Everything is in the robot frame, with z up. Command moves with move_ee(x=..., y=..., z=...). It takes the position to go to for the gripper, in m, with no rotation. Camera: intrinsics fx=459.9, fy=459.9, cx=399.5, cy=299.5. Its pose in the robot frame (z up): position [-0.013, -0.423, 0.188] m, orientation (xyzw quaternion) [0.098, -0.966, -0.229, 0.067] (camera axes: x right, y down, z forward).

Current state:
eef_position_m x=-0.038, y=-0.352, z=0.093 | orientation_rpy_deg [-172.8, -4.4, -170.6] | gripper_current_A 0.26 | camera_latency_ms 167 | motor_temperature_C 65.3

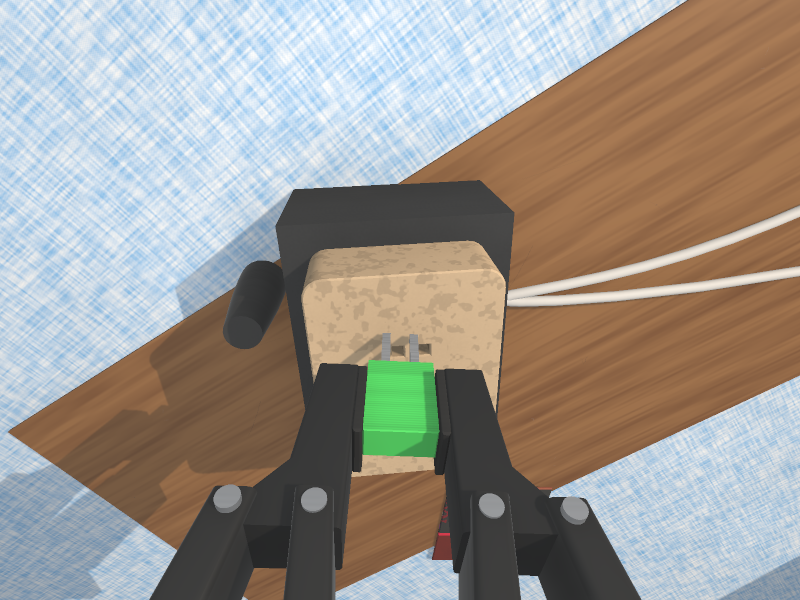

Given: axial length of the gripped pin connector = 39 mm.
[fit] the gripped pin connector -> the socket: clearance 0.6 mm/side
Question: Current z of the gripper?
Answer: 0.093 m
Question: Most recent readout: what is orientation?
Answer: [-172.8, -4.4, -170.6]
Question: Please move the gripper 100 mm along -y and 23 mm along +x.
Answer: move_ee(x=-0.015, y=-0.452, z=0.093)
